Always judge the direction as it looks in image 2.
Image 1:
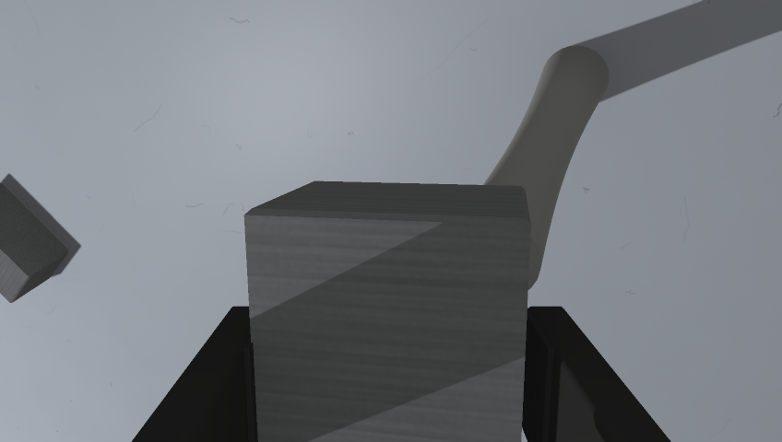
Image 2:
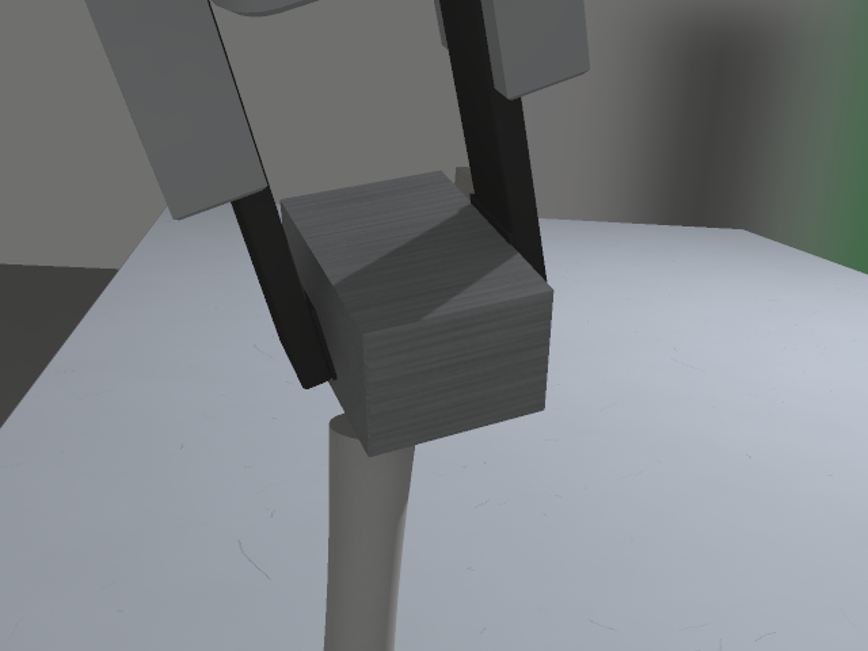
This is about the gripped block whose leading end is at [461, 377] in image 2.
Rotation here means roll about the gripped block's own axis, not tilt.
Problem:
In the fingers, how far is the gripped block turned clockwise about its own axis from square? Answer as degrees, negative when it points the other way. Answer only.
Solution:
11

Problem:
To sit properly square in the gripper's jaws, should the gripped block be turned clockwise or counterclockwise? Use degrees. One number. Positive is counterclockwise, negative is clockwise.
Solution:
11
